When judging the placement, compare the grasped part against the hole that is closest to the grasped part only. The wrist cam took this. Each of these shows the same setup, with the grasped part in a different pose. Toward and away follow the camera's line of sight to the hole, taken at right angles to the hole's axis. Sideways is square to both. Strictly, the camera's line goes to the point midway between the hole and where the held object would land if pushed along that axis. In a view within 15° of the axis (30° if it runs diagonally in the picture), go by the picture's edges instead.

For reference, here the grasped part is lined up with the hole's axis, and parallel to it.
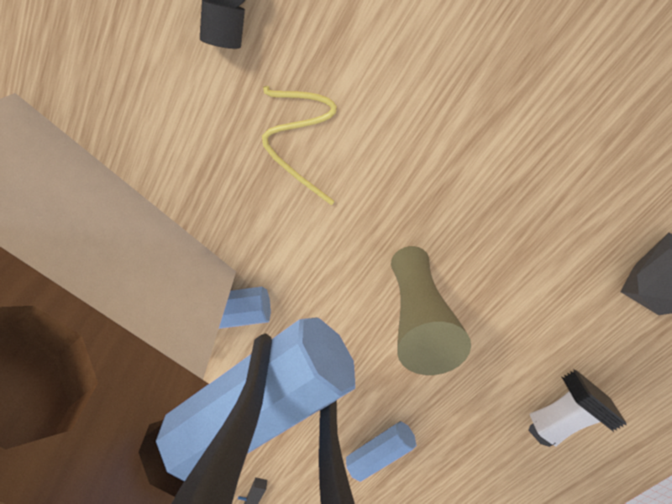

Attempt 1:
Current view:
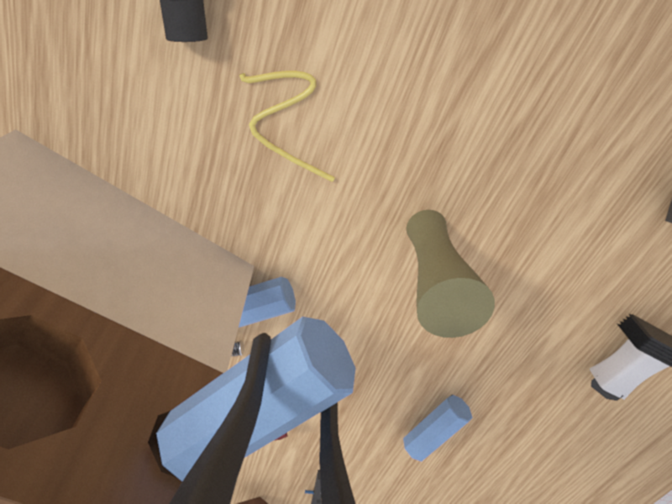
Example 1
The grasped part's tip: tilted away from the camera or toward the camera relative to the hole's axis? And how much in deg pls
5 degrees toward

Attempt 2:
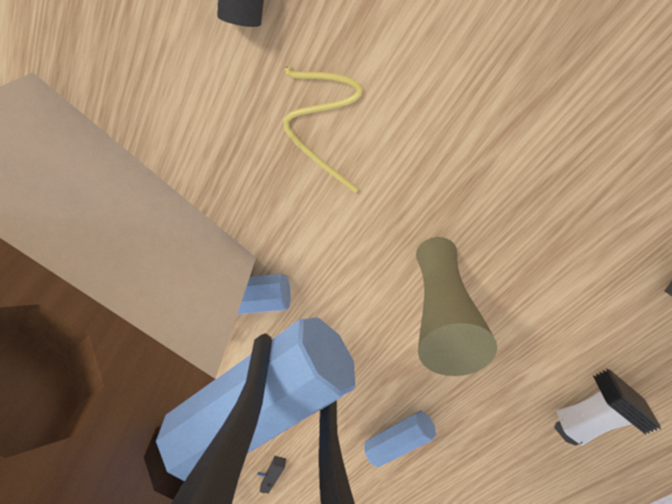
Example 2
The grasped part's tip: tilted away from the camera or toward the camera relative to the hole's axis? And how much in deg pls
4 degrees toward

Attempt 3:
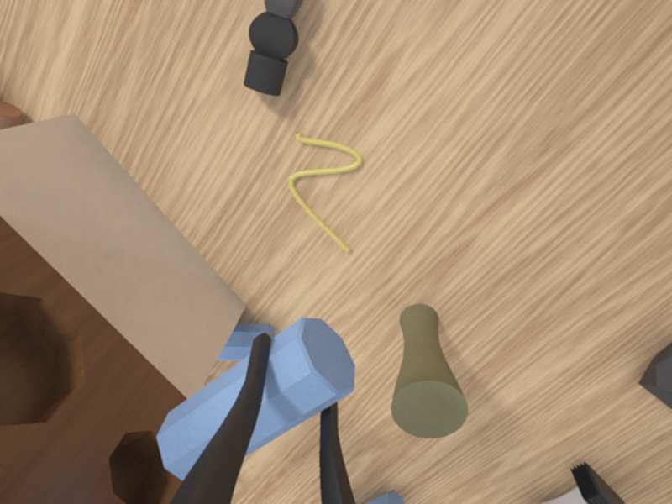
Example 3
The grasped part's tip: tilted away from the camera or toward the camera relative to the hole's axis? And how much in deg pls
2 degrees away

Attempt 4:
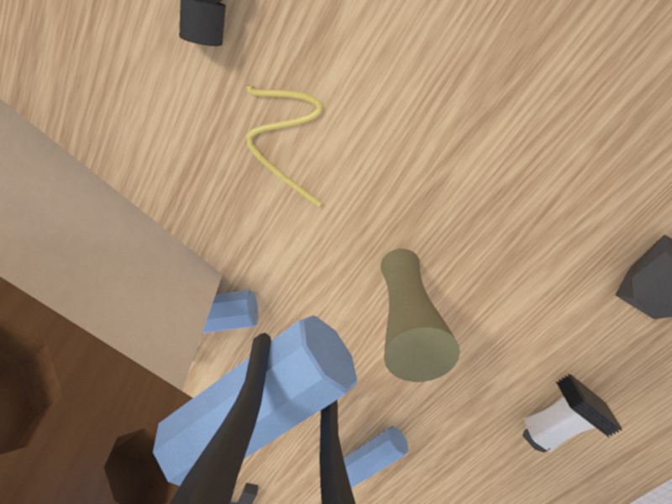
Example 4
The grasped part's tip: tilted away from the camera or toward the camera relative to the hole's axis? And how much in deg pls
3 degrees toward

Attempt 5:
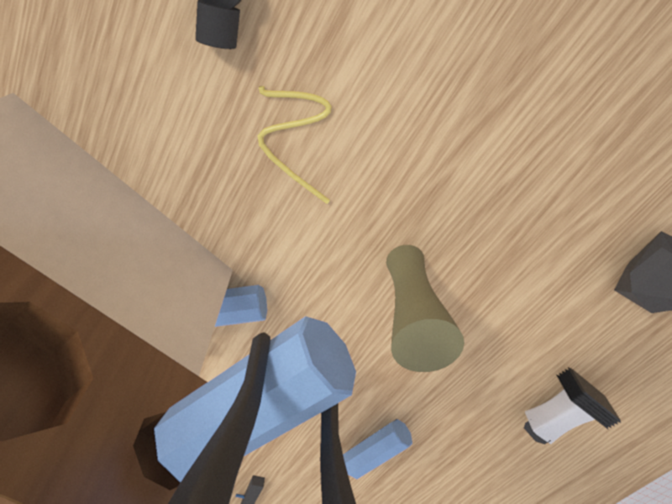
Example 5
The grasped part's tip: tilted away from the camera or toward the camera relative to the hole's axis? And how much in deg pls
1 degree toward

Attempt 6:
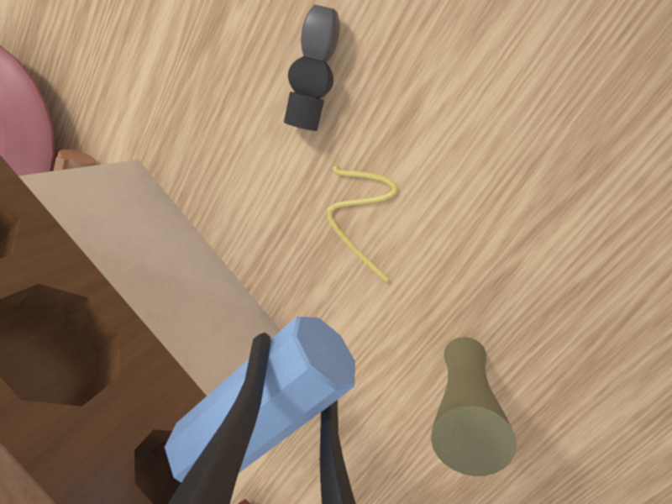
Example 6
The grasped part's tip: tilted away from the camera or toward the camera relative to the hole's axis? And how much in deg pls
2 degrees away

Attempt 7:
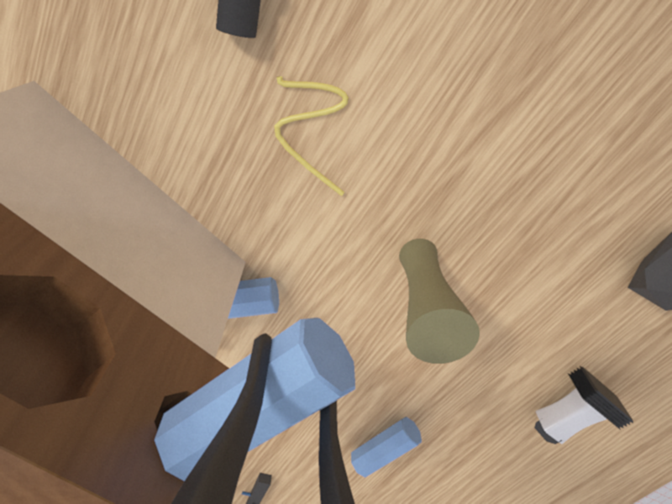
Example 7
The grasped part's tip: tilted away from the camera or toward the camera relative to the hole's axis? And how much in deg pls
0 degrees
